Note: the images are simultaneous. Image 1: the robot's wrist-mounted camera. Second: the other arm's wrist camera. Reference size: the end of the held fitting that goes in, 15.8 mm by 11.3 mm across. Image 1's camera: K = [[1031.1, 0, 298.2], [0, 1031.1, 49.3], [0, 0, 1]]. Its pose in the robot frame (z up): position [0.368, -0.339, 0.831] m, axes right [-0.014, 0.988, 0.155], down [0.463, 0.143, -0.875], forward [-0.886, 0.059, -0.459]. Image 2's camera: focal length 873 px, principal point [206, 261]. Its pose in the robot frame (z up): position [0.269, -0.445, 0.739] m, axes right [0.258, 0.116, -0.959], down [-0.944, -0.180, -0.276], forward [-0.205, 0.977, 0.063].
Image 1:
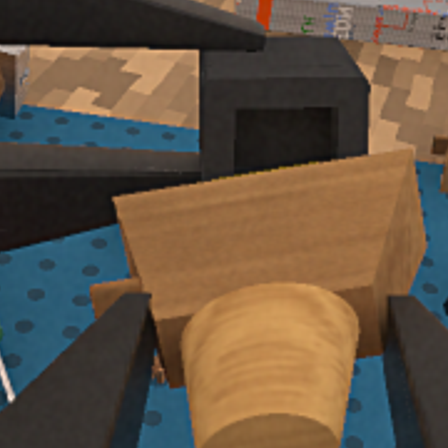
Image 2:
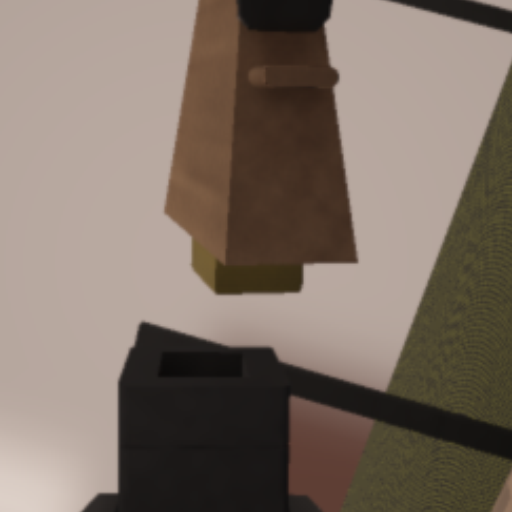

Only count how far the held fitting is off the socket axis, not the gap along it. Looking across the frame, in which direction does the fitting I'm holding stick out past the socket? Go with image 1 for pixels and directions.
To the left.
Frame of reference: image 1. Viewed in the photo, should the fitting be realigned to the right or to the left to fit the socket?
Right
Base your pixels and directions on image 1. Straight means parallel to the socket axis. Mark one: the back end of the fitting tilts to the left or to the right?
left
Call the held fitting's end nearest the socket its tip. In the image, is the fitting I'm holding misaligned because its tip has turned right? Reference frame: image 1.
Yes
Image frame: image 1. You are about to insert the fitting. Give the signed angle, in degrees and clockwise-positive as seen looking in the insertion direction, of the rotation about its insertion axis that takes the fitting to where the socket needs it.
+11°
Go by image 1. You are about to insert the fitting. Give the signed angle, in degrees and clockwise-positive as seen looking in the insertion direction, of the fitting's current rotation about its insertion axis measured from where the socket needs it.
-11°
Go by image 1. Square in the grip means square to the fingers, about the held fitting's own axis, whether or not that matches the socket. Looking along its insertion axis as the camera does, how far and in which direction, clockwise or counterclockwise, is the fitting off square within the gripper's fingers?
It's 11° counterclockwise off square in the fingers.
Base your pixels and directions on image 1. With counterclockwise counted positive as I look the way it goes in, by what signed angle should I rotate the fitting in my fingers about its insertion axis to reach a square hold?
-11°
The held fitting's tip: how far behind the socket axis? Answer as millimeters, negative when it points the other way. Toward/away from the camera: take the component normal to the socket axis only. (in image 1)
4
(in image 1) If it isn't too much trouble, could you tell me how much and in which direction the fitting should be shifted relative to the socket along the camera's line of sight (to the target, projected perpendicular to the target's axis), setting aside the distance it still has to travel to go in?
4 mm toward the camera
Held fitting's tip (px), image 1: [271, 204]
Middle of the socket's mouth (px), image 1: [286, 144]
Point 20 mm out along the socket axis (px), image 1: [301, 189]
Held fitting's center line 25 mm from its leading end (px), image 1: [270, 282]
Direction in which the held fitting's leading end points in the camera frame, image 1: [-0.02, -0.24, 0.97]
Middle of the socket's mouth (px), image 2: [202, 364]
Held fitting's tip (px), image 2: [243, 281]
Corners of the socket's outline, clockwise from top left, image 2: [161, 352], [242, 352], [249, 377], [157, 377]
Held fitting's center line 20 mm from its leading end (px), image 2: [248, 130]
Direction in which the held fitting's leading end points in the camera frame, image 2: [-0.02, 0.98, 0.19]
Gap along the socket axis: 12 mm
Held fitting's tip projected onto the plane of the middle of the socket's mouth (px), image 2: [242, 369]
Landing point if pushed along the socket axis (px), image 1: [264, 176]
